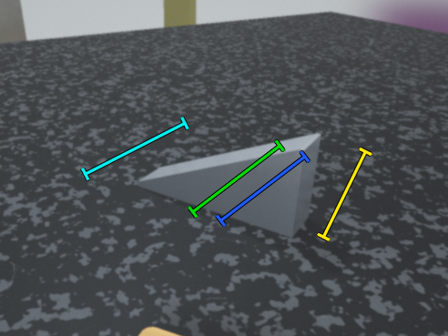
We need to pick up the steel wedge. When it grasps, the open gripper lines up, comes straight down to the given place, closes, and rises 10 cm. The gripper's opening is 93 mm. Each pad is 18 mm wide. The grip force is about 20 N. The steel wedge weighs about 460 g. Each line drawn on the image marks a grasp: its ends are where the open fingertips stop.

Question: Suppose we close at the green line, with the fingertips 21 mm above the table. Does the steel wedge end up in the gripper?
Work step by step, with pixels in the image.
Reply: Open fingertips: (192, 211) and (279, 145)
Way in: clear.
The fingers overlap it by 16 mm from their tips.
Width at the pads: 22 mm
Once gripped, the pads press on it head-on.
Weight: about 460 g
Center of mass: (242, 182), 0 mm horizontally from the middle of where it's gripped
The pads can hold that.
Answer: Yes.
